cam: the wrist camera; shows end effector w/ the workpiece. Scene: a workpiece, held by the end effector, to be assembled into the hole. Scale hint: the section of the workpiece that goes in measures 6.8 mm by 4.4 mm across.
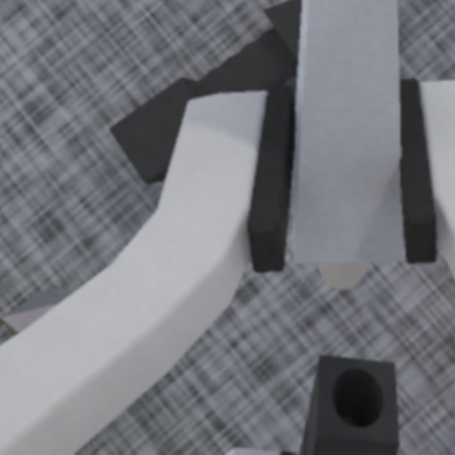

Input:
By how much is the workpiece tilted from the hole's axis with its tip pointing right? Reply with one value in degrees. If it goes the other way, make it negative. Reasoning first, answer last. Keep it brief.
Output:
Tip at (341, 267)
20 mm back along its center line: (346, 76)
If it were straight, that would be at (379, 82)
The difference has a component of 34.6 px left
At about 11.8 px/mm, that's 34.6 / 11.8 = 2.9 mm
Its tail end leans asin(2.9 / 20) = 8° that way, so its tip points right
=> 8
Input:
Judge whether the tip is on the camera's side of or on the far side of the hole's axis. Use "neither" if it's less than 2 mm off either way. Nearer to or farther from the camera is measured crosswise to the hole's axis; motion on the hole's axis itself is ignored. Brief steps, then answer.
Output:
Tip at (341, 267), hole at (357, 397)
Gap along the axis ≈ 16.4 mm
Pushed straight in, it lands at (315, 393)
Its miss has a component of 6.4 px towards the camera
Scale that way ≈ 7.57 px/mm
Offset = 6.4 / 7.57 = 0.8 mm
=> neither
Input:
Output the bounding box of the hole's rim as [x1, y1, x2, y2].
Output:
[332, 368, 383, 427]
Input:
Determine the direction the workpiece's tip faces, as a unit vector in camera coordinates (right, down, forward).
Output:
[-0.04, 0.91, 0.42]
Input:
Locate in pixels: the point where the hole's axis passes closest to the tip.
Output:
(387, 271)
